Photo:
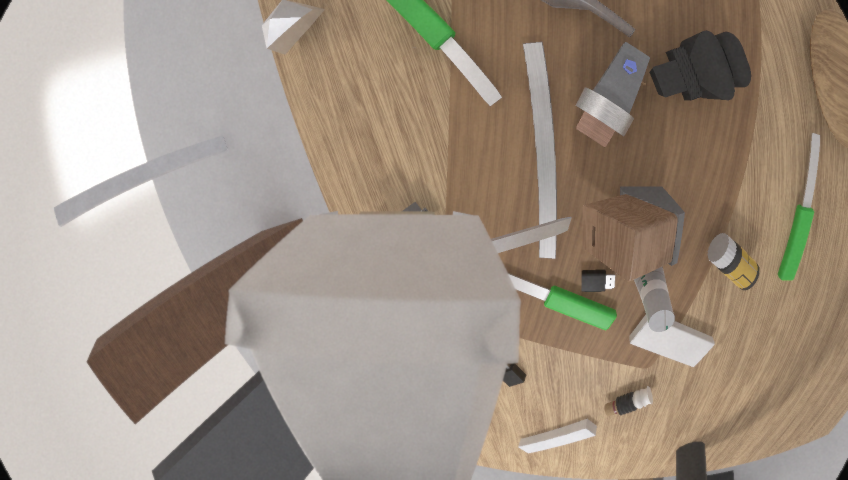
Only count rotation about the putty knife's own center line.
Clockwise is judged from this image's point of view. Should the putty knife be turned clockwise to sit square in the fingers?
No

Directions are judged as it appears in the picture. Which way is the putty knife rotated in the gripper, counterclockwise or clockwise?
Clockwise

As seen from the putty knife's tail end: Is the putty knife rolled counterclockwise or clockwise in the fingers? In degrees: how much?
27 deg clockwise

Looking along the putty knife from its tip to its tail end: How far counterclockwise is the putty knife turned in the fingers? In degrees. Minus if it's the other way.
27
